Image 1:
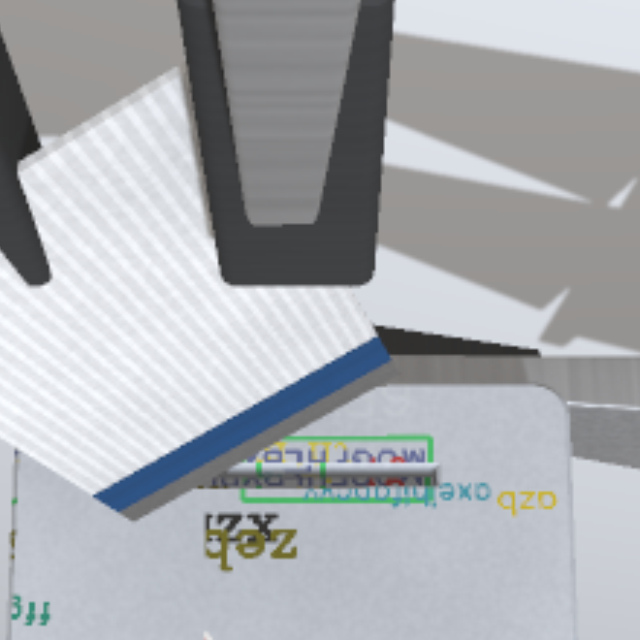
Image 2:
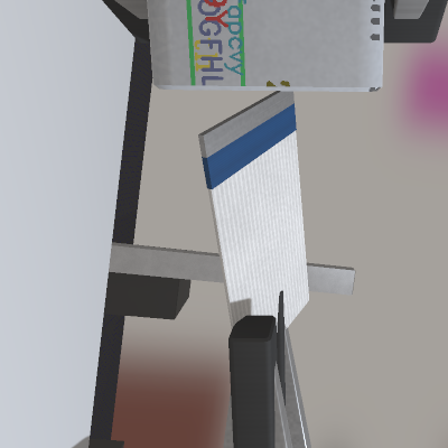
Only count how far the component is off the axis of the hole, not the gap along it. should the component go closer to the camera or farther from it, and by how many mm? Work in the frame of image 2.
closer to the camera, 2.2 mm
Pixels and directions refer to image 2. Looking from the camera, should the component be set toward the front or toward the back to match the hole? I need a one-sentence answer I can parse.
It should be set toward the front.
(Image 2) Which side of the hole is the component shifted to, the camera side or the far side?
The far side, 2.2 mm.
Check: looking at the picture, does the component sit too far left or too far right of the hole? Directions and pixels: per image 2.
Too far left
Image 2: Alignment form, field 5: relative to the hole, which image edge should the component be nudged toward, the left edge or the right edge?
Right edge
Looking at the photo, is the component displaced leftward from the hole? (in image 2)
Yes
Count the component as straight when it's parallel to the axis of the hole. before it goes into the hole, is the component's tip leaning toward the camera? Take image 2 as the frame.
yes
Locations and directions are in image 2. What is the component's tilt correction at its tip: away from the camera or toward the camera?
The tip needs 13.3° away from the camera.
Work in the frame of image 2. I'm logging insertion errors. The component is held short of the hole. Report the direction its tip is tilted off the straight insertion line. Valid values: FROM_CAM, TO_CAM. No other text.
TO_CAM
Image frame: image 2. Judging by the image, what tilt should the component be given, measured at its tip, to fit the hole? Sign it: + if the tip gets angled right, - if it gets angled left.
4.5°
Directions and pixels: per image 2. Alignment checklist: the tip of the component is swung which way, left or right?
left
